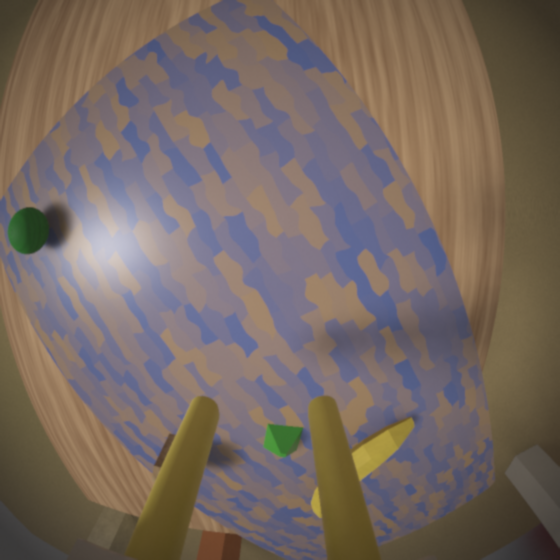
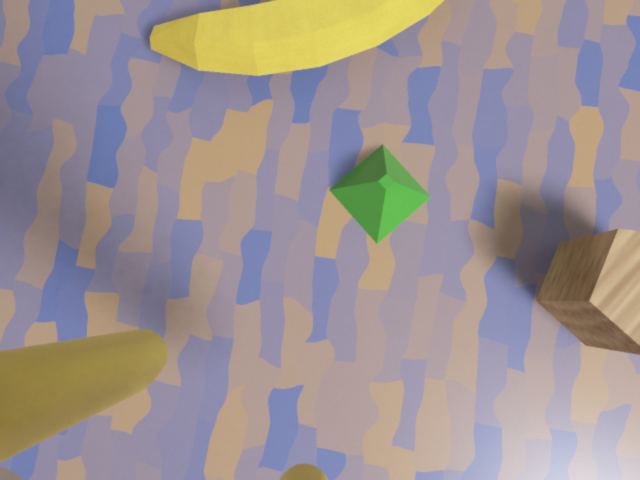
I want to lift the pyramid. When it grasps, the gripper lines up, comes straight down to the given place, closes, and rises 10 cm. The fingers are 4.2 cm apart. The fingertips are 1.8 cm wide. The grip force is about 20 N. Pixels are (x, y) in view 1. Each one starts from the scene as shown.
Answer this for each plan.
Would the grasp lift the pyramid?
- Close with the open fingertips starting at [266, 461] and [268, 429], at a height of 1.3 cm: No.
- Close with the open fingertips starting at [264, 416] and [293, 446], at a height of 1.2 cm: No.
